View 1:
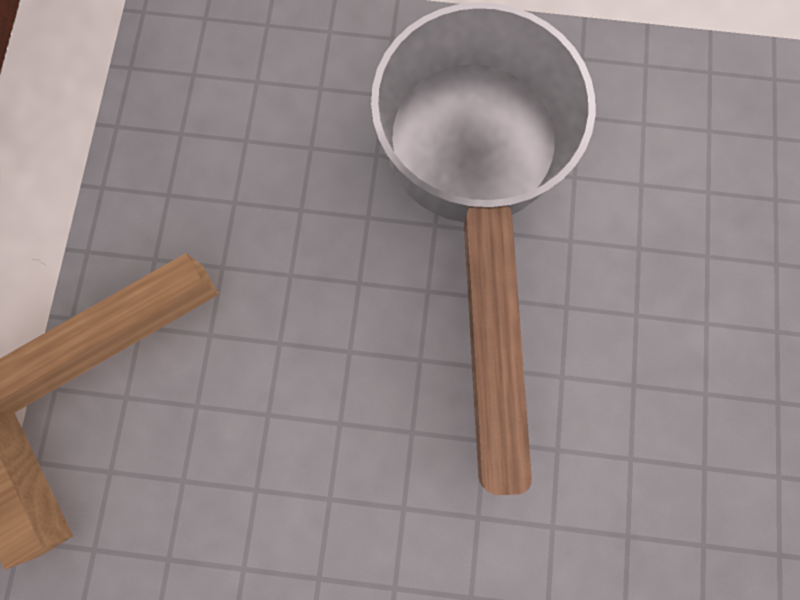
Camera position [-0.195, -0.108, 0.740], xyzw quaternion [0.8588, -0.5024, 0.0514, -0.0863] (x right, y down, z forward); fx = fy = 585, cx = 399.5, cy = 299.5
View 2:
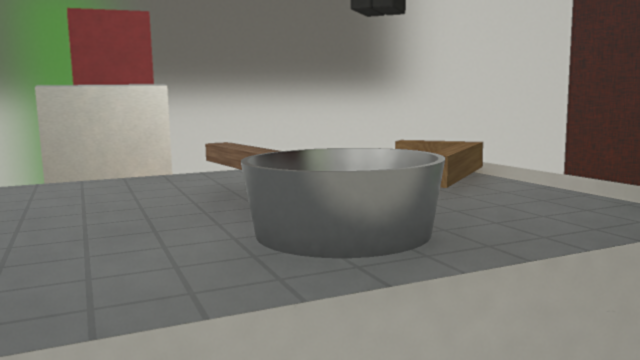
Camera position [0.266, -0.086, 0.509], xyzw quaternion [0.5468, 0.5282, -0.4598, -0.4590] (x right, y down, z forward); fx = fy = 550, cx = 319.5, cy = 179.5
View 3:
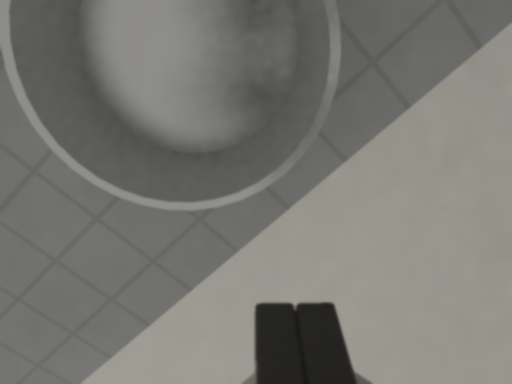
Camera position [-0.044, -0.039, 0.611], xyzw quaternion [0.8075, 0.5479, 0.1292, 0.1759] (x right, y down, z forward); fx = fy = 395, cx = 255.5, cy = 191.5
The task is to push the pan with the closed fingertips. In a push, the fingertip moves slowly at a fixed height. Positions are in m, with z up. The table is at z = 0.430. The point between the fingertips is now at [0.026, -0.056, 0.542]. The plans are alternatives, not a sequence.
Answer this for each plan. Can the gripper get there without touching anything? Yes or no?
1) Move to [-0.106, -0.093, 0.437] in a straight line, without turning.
No
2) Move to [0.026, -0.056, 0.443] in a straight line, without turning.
No
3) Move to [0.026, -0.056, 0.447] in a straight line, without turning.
No
